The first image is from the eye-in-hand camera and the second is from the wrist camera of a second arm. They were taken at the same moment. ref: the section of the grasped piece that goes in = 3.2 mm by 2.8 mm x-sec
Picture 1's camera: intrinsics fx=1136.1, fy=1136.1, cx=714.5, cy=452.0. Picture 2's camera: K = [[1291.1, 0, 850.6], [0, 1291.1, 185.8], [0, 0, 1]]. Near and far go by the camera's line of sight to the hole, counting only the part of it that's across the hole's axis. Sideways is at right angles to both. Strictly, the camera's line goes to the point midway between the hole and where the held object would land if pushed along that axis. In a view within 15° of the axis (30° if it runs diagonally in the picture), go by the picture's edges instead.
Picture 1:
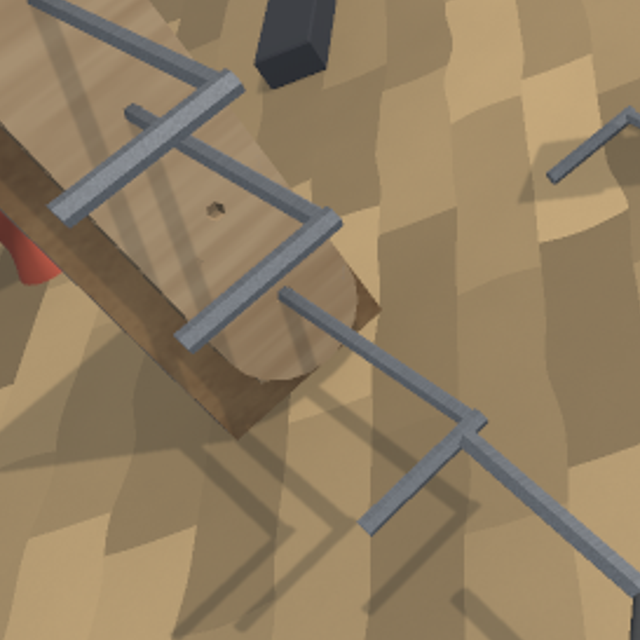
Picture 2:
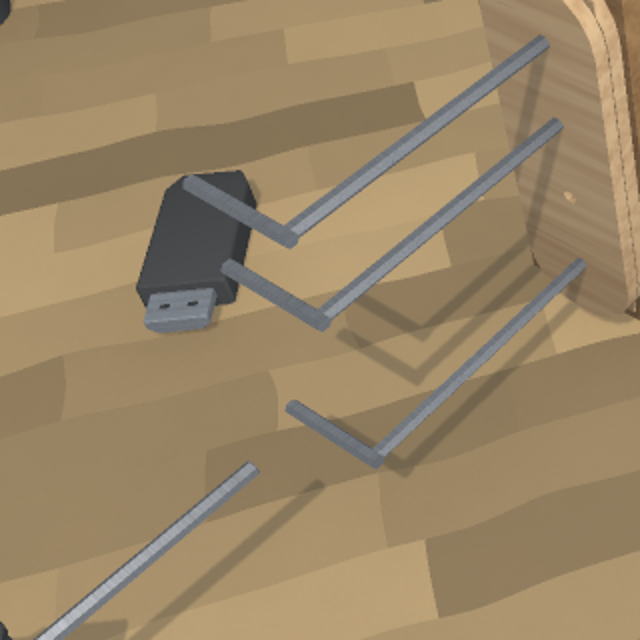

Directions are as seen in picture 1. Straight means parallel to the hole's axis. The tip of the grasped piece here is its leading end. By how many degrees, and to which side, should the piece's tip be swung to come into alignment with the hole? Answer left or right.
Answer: 2.4 degrees, left

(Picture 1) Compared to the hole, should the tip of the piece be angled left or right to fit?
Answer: Left.

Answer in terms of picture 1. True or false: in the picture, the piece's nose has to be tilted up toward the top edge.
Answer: False

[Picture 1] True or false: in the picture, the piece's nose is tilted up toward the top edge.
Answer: True

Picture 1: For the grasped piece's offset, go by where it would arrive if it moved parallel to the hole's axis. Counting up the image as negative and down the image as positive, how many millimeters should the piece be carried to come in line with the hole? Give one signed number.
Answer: -8 mm

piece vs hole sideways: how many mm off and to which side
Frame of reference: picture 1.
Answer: 3 mm, left

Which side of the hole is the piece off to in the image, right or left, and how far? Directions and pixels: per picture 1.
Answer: Left, 3 mm

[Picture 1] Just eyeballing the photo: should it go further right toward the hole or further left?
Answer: It should go further right.
